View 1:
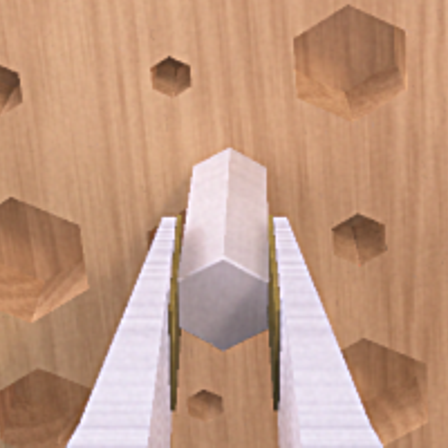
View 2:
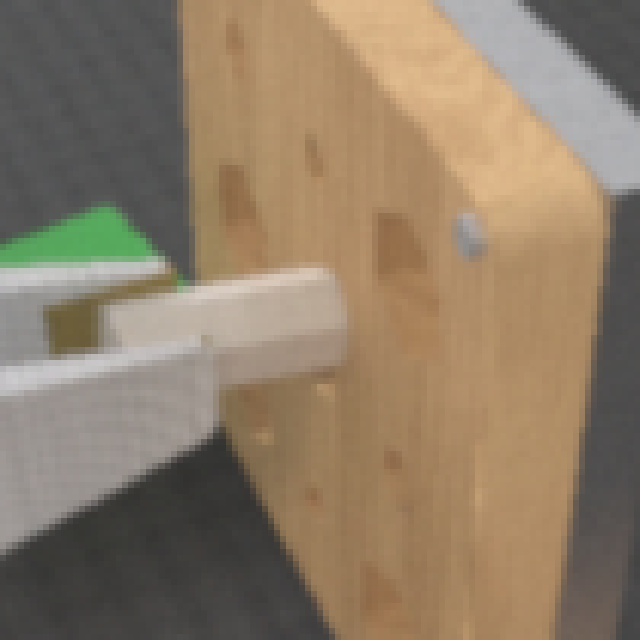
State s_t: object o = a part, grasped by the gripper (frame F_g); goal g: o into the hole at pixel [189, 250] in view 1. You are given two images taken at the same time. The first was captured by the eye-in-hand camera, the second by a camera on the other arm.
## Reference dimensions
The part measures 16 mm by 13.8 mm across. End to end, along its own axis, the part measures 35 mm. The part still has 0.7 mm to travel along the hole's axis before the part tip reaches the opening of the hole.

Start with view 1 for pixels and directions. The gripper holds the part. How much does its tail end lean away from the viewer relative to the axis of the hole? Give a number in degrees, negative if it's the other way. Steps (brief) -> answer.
If it were straight, the part would be seen about 33° from end-on
It's seen about 29° from end-on
Its tail end leans 33 - 29 = 4° toward the viewer, so its tip points away from the viewer
Answer: -4
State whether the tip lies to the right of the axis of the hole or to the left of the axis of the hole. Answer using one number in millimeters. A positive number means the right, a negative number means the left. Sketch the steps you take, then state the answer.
Tip at [229, 185], hole at [189, 250]
Gap along the axis ≈ 0.7 mm
Pushed straight in, it lands at [229, 183]
Its miss has a component of 37.6 px to the right
Scale that way ≈ 5.13 px/mm
Offset = 37.6 / 5.13 = 7.3 mm
Answer: 7.3
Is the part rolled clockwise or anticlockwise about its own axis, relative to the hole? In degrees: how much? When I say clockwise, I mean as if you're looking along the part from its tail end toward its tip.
Clockwise, 5 deg
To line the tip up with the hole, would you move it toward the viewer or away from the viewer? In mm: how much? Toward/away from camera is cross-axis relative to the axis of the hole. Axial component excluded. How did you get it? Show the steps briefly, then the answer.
View 1: tip at [229, 185], hole at [189, 250]
View 2: tip at [332, 314], hole at [315, 347]
Let g be the gap along the axis, d the offset away from view 1's camera, and s the offset to the right in view 1
s ≈ 7.3 mm
In view 1 it looks -12.0 mm out along the axis: 0.6 g + 0.8 d - 0.03 s = -12.0
In view 2 it looks -3.9 mm out along the axis: 0.96 g + 0.21 d - 0.18 s = -3.9
Solving: g = 0.6 mm, d = -15.2 mm
Answer: Away, 15.2 mm
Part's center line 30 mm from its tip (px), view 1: [224, 283]
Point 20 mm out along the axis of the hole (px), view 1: [183, 326]
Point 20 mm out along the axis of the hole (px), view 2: [199, 378]
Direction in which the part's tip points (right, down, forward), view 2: [0.93, -0.17, 0.31]
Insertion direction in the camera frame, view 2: [0.93, -0.24, 0.28]
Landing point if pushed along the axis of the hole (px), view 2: [336, 313]
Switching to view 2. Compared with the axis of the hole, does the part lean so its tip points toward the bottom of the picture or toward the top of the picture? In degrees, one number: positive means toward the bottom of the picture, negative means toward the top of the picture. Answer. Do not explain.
4
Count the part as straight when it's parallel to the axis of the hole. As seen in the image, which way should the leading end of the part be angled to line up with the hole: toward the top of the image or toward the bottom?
top
